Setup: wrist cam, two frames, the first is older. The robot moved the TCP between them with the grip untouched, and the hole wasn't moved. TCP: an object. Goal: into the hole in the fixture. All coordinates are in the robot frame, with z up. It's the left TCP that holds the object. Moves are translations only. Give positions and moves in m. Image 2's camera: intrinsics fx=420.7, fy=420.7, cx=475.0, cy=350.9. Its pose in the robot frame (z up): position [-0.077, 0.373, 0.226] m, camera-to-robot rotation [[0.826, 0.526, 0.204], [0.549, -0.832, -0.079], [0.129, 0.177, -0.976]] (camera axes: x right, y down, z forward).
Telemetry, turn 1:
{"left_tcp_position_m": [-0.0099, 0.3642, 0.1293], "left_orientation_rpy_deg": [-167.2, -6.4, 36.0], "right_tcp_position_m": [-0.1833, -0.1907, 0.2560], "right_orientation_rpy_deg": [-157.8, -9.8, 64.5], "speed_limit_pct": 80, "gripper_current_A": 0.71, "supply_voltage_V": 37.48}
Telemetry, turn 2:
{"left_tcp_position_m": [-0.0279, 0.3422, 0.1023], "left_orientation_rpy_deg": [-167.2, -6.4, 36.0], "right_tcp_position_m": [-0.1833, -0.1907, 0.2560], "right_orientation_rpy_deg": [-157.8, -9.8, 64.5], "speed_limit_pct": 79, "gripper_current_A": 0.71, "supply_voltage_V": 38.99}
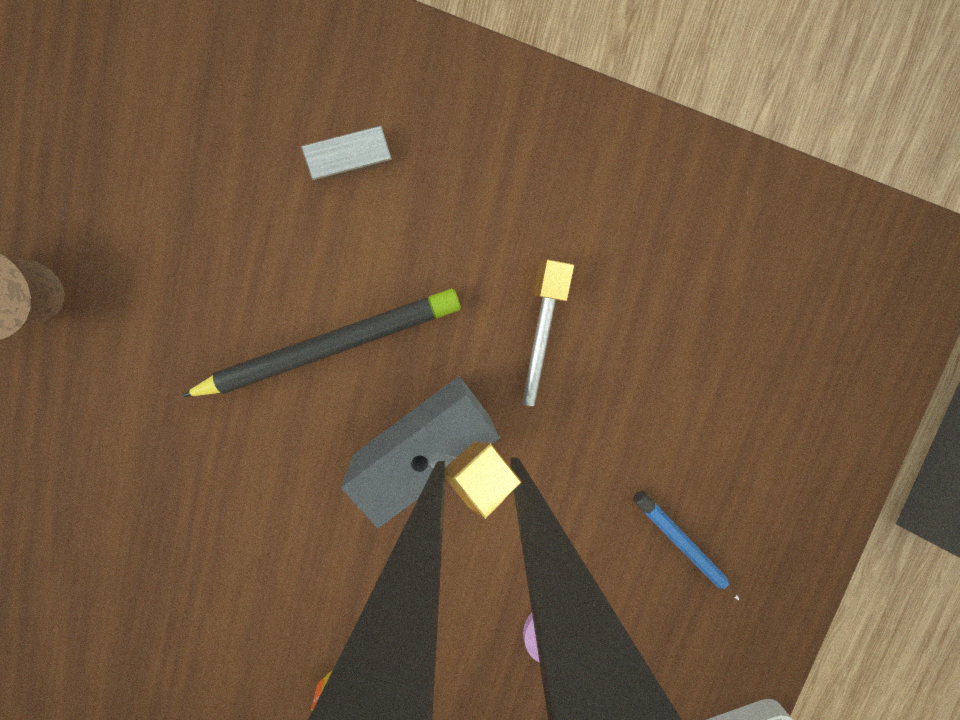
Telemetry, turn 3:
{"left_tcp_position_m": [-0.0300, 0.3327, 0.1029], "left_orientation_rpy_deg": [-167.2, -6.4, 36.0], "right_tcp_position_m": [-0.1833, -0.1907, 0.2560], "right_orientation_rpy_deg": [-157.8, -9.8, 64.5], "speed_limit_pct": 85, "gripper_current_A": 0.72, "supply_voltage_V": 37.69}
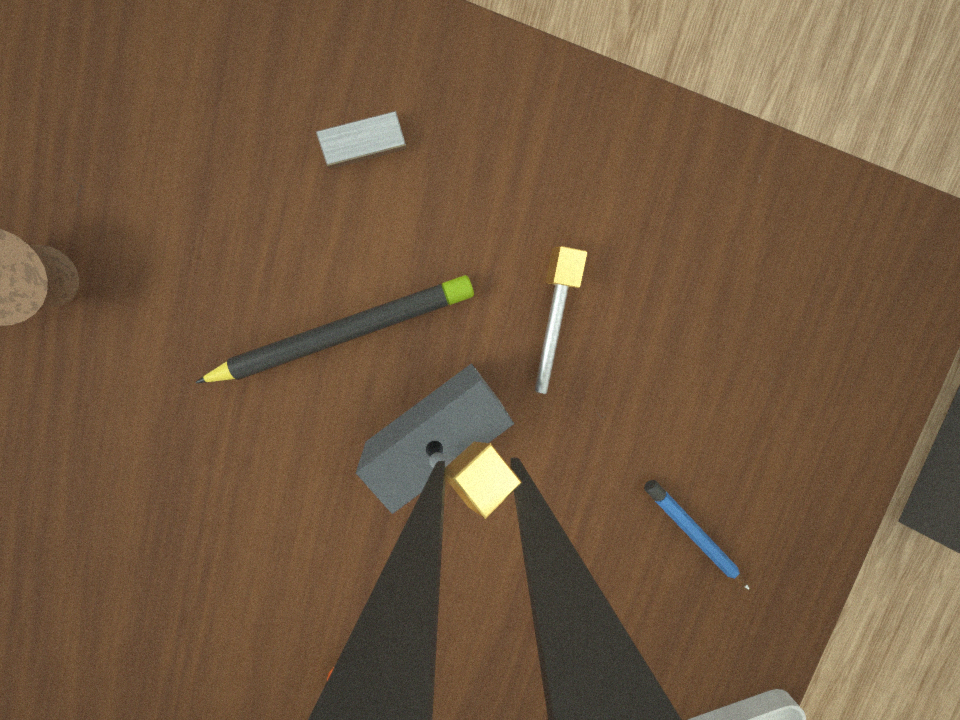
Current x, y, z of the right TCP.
[-0.1833, -0.1907, 0.2560]

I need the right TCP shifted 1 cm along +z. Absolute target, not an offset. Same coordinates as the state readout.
[-0.1833, -0.1907, 0.2660]
